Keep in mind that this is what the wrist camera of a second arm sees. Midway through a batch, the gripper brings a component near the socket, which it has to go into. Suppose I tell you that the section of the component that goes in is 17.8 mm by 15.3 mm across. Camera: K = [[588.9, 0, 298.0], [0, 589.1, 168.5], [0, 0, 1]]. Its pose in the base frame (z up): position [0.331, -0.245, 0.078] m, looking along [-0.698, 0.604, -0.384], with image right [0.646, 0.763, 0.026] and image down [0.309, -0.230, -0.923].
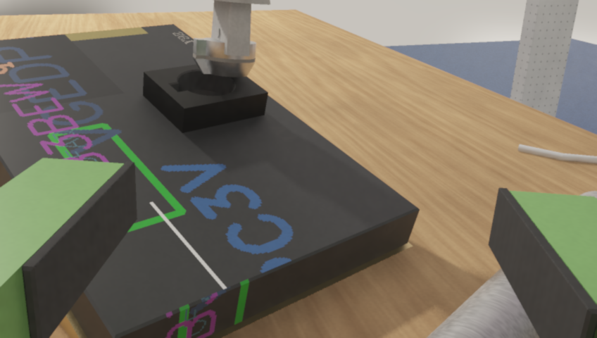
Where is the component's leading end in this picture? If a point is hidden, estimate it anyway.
(228, 73)
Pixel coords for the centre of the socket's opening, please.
(206, 82)
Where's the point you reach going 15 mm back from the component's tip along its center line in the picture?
(230, 21)
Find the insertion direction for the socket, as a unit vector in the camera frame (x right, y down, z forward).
[-0.18, 0.82, 0.54]
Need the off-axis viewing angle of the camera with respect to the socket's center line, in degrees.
64°
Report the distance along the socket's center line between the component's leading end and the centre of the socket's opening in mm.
1.8 mm
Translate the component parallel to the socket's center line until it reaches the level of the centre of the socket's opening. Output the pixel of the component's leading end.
(227, 79)
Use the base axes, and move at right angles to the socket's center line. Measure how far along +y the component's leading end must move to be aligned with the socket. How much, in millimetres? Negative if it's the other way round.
-7.0
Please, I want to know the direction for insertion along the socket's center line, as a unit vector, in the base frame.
[-0.24, 0.00, -0.97]
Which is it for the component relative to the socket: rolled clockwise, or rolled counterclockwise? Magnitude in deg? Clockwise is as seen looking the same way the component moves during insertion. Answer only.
Clockwise, 20°
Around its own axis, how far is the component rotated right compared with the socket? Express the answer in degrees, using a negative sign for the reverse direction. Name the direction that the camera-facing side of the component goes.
-20
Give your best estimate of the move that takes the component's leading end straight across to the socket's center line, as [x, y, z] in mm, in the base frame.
[-0.3, -7.0, 0.1]
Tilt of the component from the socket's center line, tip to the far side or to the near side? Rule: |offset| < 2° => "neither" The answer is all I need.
Near side
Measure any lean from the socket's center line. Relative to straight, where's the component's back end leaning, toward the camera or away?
It's leaning away from the camera.
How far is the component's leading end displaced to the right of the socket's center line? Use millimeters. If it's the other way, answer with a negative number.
5.9
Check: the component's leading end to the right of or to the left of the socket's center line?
Right
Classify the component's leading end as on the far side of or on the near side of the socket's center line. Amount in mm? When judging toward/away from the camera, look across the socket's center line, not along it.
Far side, 3.8 mm
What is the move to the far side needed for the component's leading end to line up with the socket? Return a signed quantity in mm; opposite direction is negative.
-3.8
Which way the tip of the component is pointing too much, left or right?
It points too much to the right.
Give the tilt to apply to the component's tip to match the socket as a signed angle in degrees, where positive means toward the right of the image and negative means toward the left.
-4°
